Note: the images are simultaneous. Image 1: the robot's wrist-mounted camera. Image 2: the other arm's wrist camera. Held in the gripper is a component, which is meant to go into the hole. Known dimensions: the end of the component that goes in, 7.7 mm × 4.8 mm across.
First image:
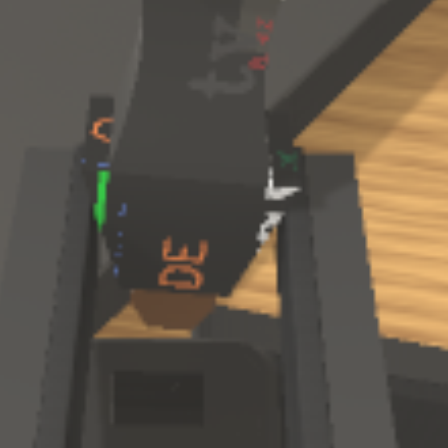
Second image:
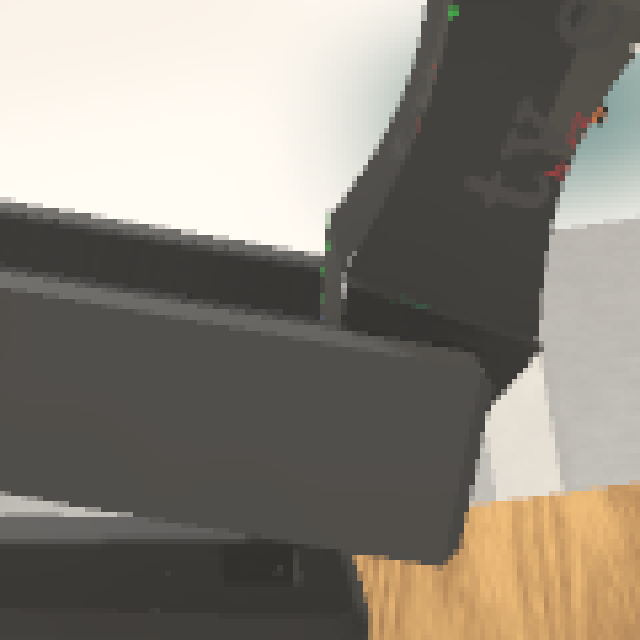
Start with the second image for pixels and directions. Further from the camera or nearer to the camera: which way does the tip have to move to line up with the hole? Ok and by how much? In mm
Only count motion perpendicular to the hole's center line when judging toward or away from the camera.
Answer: 0.5 mm further
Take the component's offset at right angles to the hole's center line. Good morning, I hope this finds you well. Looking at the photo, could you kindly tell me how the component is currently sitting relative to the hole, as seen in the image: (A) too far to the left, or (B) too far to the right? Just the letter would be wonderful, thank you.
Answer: B
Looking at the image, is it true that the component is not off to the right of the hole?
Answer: No
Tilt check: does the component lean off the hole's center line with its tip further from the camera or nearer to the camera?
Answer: further
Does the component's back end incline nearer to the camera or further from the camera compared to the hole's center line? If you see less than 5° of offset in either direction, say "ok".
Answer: ok
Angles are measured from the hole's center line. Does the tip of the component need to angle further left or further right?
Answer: Further right
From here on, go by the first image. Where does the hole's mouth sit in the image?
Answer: (157, 398)
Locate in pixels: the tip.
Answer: (168, 320)
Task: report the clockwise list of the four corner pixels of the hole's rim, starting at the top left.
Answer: (113, 371), (203, 372), (203, 426), (109, 425)
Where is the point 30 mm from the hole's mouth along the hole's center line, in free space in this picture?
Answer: (157, 167)
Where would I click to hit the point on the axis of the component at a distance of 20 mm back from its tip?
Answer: (191, 129)
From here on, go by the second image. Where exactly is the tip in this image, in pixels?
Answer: (337, 515)
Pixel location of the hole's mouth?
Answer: (260, 562)
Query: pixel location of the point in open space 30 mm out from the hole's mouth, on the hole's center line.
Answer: (274, 151)
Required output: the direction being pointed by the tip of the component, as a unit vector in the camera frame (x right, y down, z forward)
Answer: [-0.31, 0.92, 0.22]
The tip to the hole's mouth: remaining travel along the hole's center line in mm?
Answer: 3.9 mm
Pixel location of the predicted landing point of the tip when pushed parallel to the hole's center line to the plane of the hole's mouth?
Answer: (335, 568)
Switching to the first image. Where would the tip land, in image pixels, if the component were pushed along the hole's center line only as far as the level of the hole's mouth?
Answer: (168, 347)
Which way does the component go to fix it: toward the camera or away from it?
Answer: Toward the camera, 5.4 mm.
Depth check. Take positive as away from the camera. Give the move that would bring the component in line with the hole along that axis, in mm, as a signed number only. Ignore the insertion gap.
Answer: -5.4
